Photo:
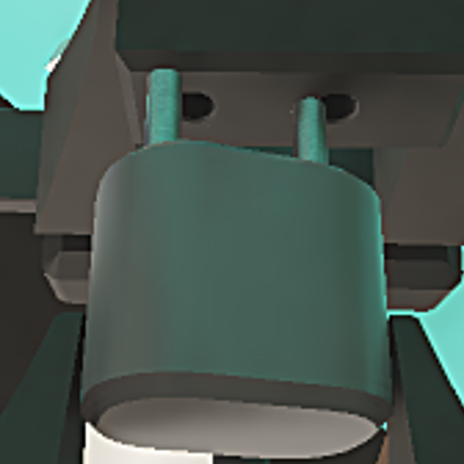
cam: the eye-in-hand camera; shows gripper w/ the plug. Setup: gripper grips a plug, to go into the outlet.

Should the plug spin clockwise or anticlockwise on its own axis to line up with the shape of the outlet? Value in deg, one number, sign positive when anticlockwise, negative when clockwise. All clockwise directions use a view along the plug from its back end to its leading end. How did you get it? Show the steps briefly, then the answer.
Across its leading end, its midline runs from (149, 73) to (323, 109)
Matched to the outlet, that would run from (148, 91) to (329, 92)
So it's rolled about 16° clockwise
=> 16

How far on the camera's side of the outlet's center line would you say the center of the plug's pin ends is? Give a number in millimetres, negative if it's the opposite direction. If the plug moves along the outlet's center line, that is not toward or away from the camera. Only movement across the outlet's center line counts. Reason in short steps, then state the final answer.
Leading end at (239, 92), outlet at (264, 108)
Gap along the axis ≈ 1.3 mm
Pushed straight in, it lands at (239, 83)
Its miss has a component of 25.0 px nearer to the camera
Scale that way ≈ 4.96 px/mm
Offset = 25.0 / 4.96 = 5.0 mm
=> 5.0

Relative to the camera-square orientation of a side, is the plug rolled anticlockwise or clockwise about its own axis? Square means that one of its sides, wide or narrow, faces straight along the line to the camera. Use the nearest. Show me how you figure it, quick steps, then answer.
Across its leading end, its midline runs from (149, 73) to (323, 109)
Square to the camera, that would run from (148, 91) to (329, 92)
So it's rolled about 16° clockwise
=> clockwise

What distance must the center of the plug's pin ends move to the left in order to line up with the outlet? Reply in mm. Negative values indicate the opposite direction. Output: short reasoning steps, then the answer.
Leading end at (239, 92), outlet at (264, 108)
Gap along the axis ≈ 1.3 mm
Pushed straight in, it lands at (239, 83)
Its miss has a component of 25.5 px to the left
Scale that way ≈ 7.64 px/mm
Offset = 25.5 / 7.64 = 3.3 mm
=> -3.3

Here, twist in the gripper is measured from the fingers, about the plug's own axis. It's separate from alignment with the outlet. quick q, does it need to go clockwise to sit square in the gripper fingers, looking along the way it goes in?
no

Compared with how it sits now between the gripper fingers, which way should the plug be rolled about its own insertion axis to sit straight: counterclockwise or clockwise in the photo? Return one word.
counterclockwise

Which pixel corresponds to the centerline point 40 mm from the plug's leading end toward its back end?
(237, 389)

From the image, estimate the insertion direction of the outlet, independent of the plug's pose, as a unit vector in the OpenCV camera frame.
[0.00, -0.93, 0.37]
